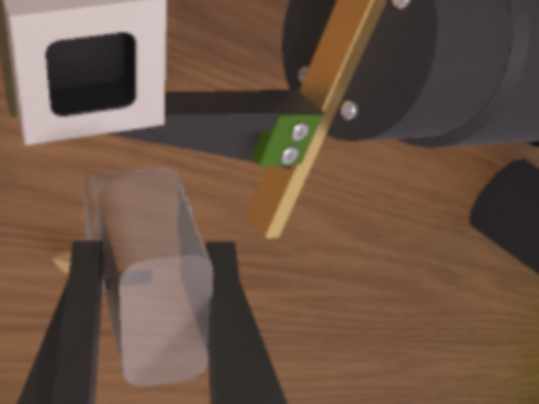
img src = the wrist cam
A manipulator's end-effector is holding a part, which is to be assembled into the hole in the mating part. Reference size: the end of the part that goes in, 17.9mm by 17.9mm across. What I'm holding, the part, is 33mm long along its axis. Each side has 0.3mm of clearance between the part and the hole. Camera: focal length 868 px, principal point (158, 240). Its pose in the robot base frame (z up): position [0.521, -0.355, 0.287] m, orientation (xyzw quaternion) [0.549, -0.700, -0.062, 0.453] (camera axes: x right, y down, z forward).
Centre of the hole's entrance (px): (92, 75)
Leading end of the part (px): (130, 208)
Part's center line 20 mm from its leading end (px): (150, 272)
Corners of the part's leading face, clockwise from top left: (84, 175), (174, 165), (174, 238), (88, 248)
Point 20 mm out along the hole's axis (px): (113, 132)
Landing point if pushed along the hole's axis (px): (96, 110)
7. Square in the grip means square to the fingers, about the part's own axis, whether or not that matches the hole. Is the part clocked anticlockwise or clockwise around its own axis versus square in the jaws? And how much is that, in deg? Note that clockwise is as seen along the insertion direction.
1 deg anticlockwise
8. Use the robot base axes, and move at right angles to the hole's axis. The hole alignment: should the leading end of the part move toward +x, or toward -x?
+x
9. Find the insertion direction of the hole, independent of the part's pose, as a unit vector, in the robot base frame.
[0.00, -0.34, -0.94]
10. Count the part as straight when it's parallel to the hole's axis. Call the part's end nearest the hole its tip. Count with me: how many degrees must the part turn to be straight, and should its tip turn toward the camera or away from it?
8 degrees, toward the camera.
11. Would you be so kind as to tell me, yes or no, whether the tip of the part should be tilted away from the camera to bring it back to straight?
No
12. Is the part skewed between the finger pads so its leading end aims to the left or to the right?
Left
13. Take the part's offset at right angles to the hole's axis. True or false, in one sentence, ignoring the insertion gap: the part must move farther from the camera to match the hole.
False, it must not move farther from the camera.
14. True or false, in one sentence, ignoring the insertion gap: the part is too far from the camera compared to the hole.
True, it is too far from the camera.
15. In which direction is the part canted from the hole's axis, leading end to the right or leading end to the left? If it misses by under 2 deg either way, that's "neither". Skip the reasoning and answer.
neither
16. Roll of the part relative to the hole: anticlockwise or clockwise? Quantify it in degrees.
1 deg clockwise
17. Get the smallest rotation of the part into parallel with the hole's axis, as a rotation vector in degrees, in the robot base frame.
[3, -7, 3]
